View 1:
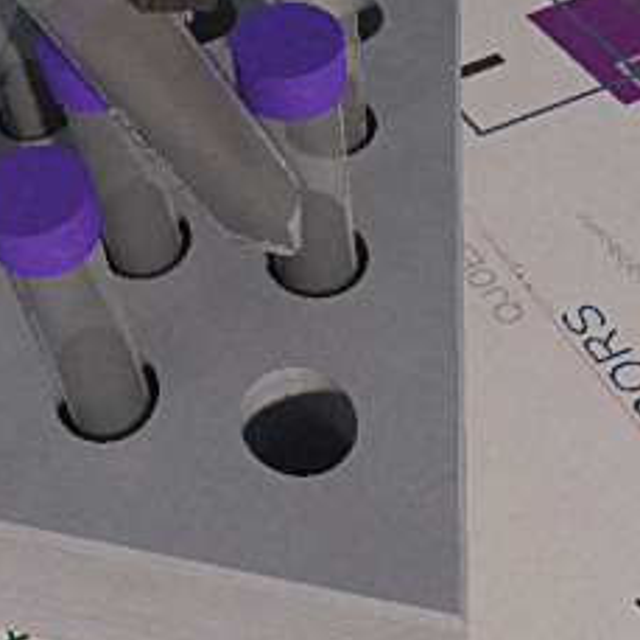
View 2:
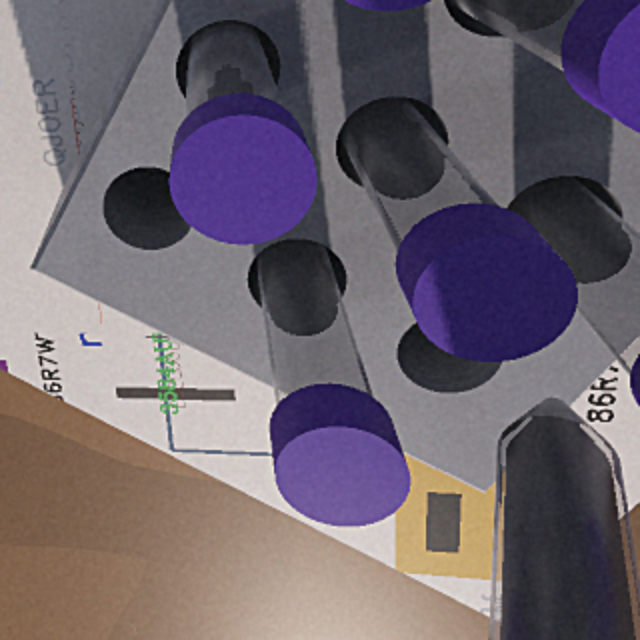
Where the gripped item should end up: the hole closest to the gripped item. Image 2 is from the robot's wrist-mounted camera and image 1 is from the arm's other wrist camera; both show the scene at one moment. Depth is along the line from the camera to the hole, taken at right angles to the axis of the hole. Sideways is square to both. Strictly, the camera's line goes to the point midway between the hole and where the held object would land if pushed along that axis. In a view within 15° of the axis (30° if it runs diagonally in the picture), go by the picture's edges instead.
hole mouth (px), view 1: [297, 420]
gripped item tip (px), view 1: [289, 245]
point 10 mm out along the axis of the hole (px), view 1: [290, 379]
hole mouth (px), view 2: [449, 353]
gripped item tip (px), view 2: [554, 407]
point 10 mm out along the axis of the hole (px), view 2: [468, 392]
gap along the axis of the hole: 24.1 mm
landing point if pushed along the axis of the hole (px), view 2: [490, 307]
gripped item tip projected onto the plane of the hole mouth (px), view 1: [305, 352]
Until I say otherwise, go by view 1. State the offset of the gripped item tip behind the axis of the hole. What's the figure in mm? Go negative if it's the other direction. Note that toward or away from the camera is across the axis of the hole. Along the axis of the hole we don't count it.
9.9
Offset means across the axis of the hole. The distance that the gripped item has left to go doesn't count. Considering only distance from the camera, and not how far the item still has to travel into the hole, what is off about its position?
It is too far from the camera
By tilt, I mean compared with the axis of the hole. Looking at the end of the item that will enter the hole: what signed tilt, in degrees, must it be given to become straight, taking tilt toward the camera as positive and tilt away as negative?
4°
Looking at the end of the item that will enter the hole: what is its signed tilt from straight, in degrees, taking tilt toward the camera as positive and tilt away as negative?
-4°
